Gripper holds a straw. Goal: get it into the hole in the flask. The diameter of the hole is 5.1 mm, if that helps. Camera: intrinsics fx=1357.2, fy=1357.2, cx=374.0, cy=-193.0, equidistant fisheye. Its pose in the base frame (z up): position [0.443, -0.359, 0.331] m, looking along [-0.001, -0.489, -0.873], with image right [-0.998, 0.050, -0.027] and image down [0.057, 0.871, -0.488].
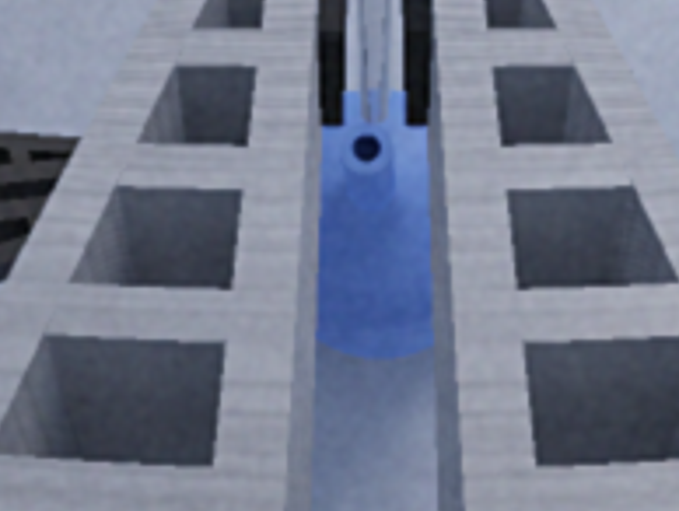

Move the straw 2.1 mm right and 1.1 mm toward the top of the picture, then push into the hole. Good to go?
No. That move goes the wrong way. Shift the straw 2.1 mm left and 1.1 mm toward the top of the picture. Then push it straight in.
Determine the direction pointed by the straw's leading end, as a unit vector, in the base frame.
[0.03, -0.02, -1.00]
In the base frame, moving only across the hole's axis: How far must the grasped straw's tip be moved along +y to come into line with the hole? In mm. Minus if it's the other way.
-1.2
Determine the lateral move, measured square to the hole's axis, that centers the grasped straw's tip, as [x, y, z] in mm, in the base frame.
[2.0, -1.2, 0.0]
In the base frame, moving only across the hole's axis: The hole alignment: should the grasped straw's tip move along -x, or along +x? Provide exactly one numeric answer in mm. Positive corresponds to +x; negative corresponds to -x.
+2.0
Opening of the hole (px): (366, 148)
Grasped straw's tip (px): (374, 110)
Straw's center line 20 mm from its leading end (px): (374, 73)
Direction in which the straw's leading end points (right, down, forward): [0.00, 0.47, 0.88]
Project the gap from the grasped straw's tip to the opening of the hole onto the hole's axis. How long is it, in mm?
Hard to tell when looking along the axis: probably 10 to 35 mm. A side view would settle it.
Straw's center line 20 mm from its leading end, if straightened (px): (370, 71)
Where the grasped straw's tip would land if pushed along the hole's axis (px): (378, 153)
